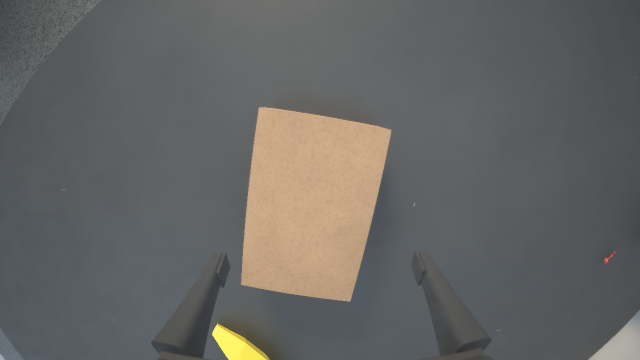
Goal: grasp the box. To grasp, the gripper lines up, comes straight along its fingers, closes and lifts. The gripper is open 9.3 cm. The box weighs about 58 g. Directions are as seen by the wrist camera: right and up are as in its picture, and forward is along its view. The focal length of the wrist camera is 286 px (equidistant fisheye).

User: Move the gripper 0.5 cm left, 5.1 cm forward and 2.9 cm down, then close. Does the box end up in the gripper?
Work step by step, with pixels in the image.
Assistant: Open fingertips: [246, 279] and [380, 279]
Their height above the table: 0.8 cm
Way in: clear.
The fingers overlap it by 0.9 cm from their tips.
They only catch its edge, so the first finger pushes it aside.
Answer: No
